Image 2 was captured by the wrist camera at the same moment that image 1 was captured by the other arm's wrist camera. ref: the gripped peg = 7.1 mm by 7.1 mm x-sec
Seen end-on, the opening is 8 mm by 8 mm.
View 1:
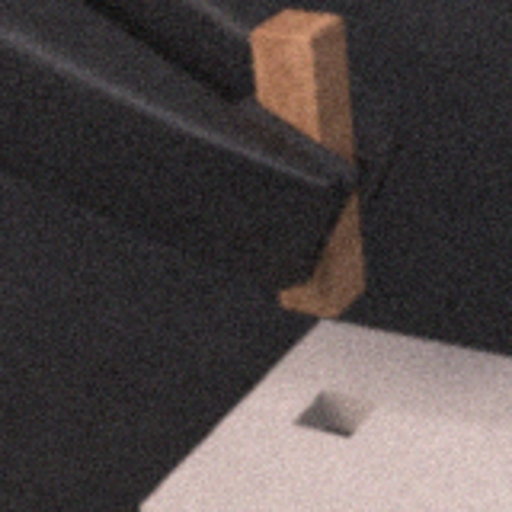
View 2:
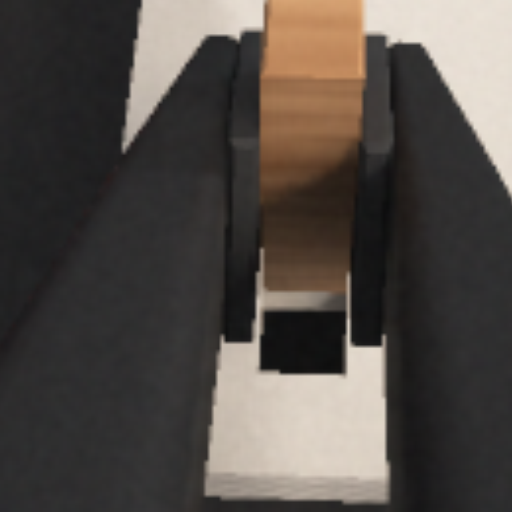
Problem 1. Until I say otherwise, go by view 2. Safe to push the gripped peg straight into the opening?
Yes. It's lined up and straight, so slide it straight in.
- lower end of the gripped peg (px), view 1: (323, 300)
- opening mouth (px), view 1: (336, 413)
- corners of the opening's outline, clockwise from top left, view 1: (323, 389), (380, 401), (350, 438), (291, 424)
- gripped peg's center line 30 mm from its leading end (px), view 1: (300, 61)
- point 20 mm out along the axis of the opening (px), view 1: (322, 271)
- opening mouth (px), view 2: (303, 327)
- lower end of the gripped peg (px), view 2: (306, 250)
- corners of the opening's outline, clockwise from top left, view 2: (262, 281), (348, 284), (346, 375), (256, 372)
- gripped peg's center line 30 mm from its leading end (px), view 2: (312, 61)
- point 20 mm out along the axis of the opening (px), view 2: (307, 225)
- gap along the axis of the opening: 16 mm
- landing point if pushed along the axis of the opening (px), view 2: (303, 330)
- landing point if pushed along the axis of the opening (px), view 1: (334, 412)
